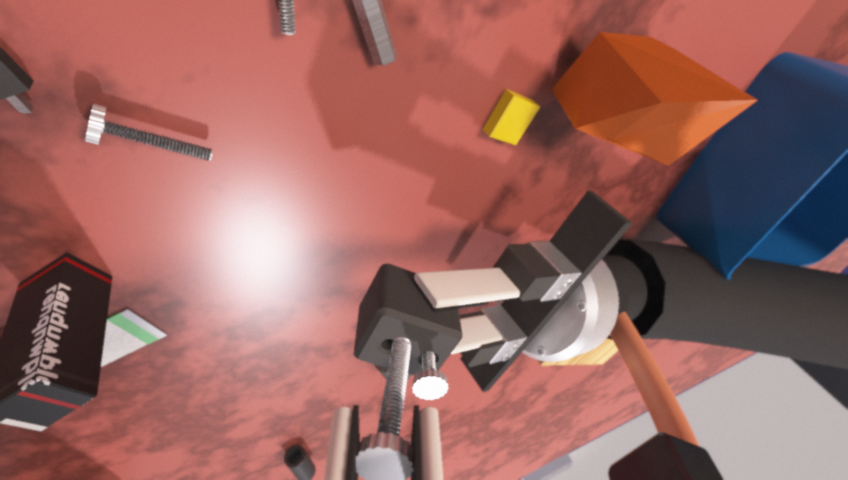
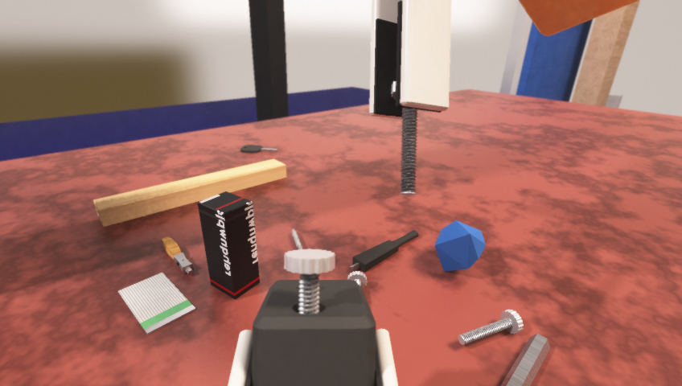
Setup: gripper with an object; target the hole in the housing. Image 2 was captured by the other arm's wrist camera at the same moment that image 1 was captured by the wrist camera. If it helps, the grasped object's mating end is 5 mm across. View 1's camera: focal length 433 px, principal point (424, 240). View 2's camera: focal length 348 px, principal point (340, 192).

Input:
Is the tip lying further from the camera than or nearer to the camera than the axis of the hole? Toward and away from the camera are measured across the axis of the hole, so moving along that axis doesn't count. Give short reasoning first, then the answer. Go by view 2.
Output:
View 2: tip at (407, 194), hole at (310, 287)
View 1: tip at (401, 343), hole at (388, 347)
Let g be the gap along the axis, d the offset away from view 2's camera, and s the offset to the right in view 2
s ≈ 28.1 mm
In view 2 it looks 27.8 mm out along the axis: 0.96 g + 0.29 d - 0.04 s = 27.8
In view 1 it looks 3.4 mm across the axis (right is positive): -0.87 d + 0.49 s = 3.4
Solving: g = 26.5 mm, d = 11.9 mm
Answer: further
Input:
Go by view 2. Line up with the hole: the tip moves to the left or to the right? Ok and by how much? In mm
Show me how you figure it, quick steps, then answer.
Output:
Tip at (407, 194), hole at (310, 287)
Gap along the axis ≈ 26.7 mm
Pushed straight in, it lands at (405, 279)
Its miss has a component of 94.8 px to the right
Scale that way ≈ 3.37 px/mm
Offset = 94.8 / 3.37 = 28.1 mm
Answer: left, 28.1 mm
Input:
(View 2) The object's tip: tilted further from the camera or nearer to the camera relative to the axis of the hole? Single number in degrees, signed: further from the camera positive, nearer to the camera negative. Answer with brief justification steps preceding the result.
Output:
If it were straight, the object would be seen about 88° from end-on
It's seen about 96° from end-on
Its rear end leans 96 - 88 = 8° further from the camera, so its tip points nearer to the camera
Answer: -8
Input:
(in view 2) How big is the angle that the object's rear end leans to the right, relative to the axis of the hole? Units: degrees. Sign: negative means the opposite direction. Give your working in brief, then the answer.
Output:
Tip at (407, 194)
20 mm back along its center line: (409, 131)
If it were straight, that would be at (409, 129)
The difference has a component of 1.0 px to the right
At about 3.24 px/mm, that's 1.0 / 3.24 = 0.3 mm
Its rear end leans asin(0.3 / 20) = 1° that way, so its tip points to the left
Answer: 1
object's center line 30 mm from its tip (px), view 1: (386, 443)
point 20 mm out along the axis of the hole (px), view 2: (311, 217)
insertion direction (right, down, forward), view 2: [-0.02, 1.00, 0.03]
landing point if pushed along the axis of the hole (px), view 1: (401, 280)
